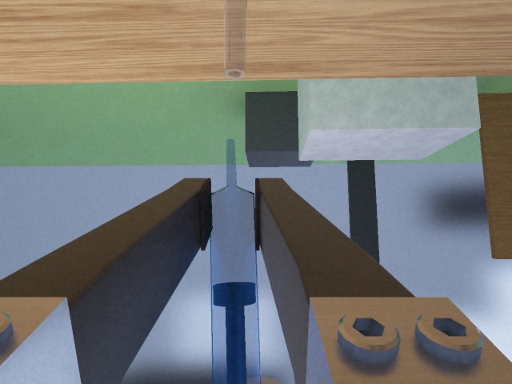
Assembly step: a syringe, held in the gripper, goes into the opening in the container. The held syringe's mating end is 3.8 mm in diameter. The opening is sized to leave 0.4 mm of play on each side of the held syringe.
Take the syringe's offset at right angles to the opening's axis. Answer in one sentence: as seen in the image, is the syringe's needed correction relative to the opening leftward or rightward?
Its needed correction is rightward.
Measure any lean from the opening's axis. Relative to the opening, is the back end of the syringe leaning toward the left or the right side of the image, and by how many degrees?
Toward the right side, 2.1 degrees
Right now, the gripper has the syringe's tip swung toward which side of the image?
Left
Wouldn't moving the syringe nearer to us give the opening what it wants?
Yes
